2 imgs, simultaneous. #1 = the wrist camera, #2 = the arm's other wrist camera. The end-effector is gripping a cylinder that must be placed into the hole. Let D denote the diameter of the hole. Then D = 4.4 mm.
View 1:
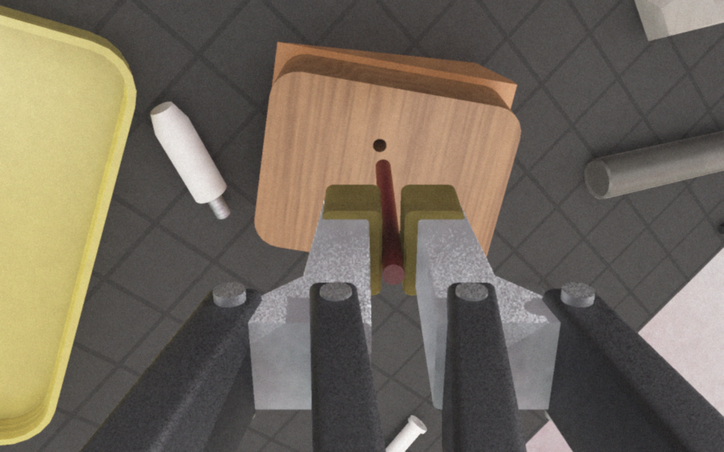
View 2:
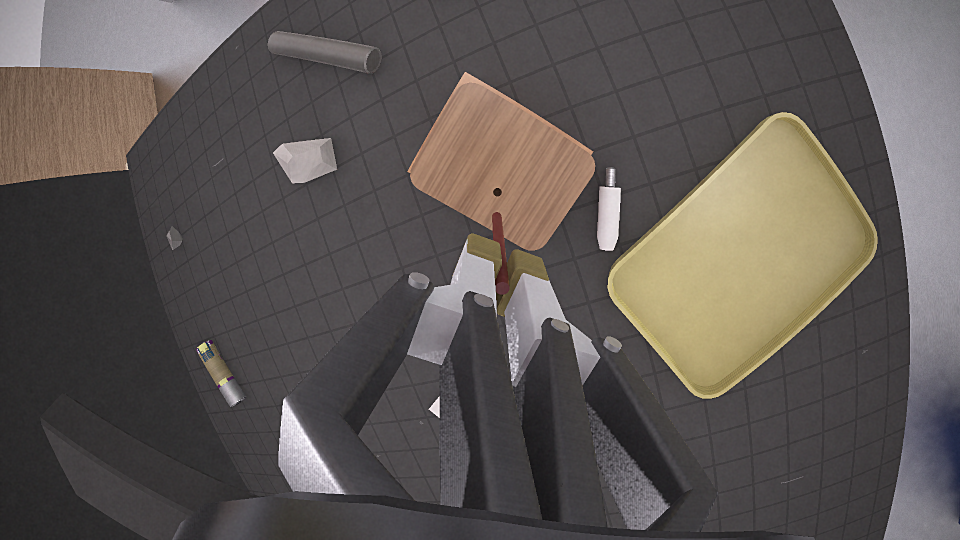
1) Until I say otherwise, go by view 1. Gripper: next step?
Move the cylinder 3.6 mm to the far side. Then guide it straight in.
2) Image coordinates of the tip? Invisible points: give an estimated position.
(383, 166)
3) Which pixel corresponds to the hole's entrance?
(379, 145)
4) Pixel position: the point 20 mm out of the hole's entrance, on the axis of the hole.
(381, 166)
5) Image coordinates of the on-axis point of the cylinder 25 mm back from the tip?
(386, 198)
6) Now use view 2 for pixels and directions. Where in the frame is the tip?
(496, 216)
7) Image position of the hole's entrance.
(497, 192)
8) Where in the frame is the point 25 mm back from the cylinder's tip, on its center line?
(498, 237)
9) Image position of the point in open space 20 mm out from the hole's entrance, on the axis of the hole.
(499, 202)
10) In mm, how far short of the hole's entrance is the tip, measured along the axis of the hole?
30.6 mm
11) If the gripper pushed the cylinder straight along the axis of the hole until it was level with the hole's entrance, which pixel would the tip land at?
(494, 198)
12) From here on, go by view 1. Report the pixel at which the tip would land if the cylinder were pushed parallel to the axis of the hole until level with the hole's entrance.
(380, 134)
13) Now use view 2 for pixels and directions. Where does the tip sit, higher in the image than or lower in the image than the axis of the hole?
Lower
